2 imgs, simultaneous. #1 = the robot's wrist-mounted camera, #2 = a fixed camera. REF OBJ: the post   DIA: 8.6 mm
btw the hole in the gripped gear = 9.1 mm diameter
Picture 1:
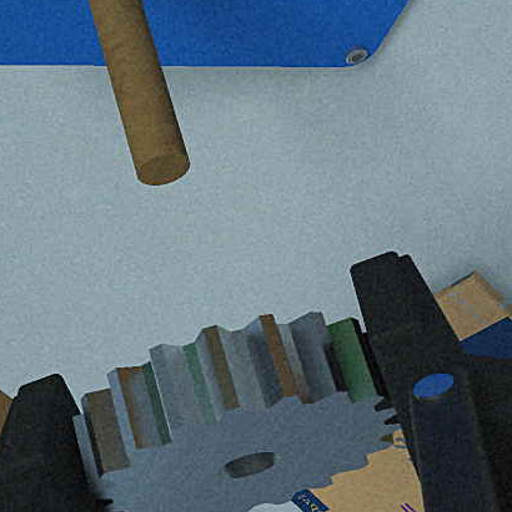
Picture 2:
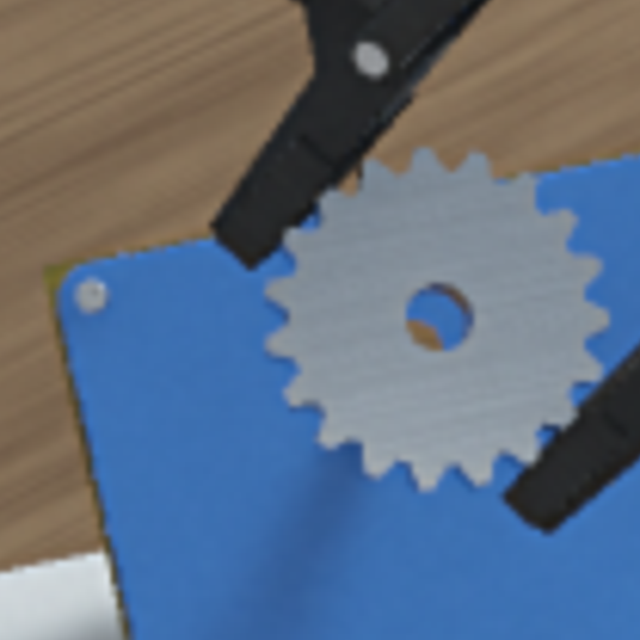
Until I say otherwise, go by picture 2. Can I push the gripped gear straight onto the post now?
Yes. It's lined up and straight, so slide it straight on.
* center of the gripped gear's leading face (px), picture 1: (227, 390)
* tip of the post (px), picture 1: (163, 169)
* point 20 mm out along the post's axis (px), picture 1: (195, 279)
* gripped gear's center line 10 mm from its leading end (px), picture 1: (245, 453)
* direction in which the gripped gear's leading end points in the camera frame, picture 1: [-0.24, -0.88, 0.40]
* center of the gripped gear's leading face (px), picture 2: (432, 325)
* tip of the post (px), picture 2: (413, 348)
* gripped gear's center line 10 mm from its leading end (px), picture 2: (438, 319)
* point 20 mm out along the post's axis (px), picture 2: (422, 337)
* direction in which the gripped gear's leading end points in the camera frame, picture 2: [-0.21, 0.01, 0.98]
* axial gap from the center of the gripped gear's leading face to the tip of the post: 39 mm
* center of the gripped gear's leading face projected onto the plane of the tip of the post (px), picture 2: (413, 349)
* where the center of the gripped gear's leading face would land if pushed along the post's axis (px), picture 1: (163, 169)
